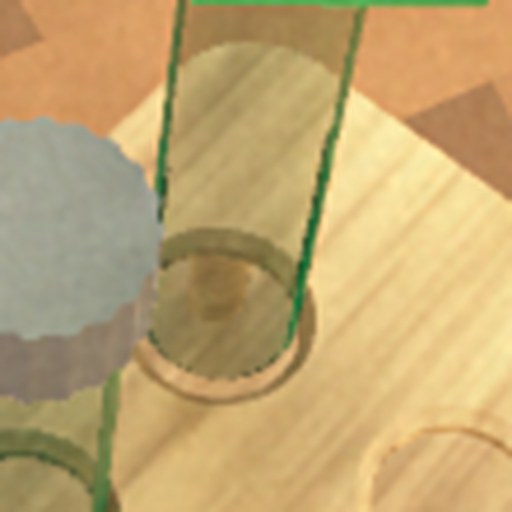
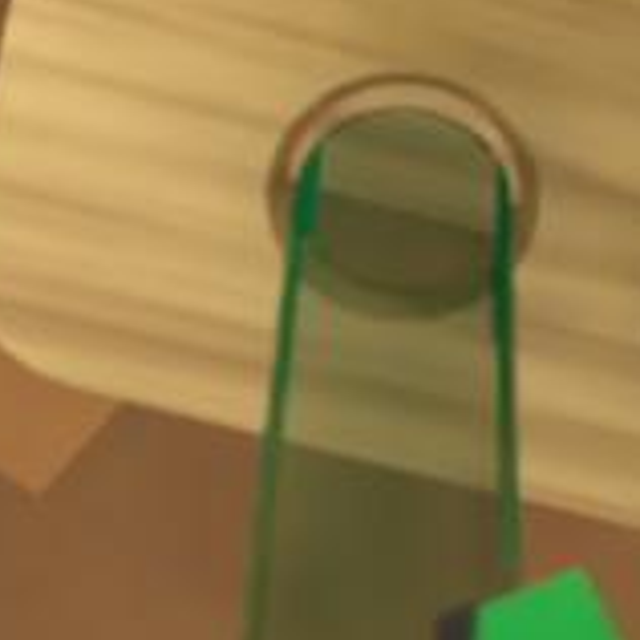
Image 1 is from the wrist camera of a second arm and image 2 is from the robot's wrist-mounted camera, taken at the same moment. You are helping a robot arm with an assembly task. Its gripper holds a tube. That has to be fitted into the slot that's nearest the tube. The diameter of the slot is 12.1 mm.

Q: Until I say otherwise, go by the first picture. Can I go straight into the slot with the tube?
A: Yes. It's lined up and straight, so push it straight in.

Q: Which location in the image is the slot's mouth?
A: (218, 314)

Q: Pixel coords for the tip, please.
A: (218, 313)

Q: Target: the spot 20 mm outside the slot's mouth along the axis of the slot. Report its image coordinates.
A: (242, 170)

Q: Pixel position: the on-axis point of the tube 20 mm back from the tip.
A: (243, 167)

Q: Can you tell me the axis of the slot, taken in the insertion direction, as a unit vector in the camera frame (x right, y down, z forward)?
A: [-0.09, 0.61, 0.79]

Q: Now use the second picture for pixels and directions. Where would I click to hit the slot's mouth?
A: (402, 200)

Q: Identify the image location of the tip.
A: (402, 202)

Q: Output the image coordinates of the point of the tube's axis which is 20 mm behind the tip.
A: (393, 388)

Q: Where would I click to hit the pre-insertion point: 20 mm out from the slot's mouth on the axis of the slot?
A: (397, 386)

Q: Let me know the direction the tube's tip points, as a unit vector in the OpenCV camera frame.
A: [0.00, -0.57, 0.82]

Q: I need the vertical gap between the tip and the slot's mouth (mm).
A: 0 mm

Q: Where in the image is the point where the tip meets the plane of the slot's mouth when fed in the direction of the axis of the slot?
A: (402, 200)

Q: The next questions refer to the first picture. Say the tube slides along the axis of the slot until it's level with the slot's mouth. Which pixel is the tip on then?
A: (218, 314)

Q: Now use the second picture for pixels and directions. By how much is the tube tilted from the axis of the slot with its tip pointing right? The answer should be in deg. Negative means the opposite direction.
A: 0.4
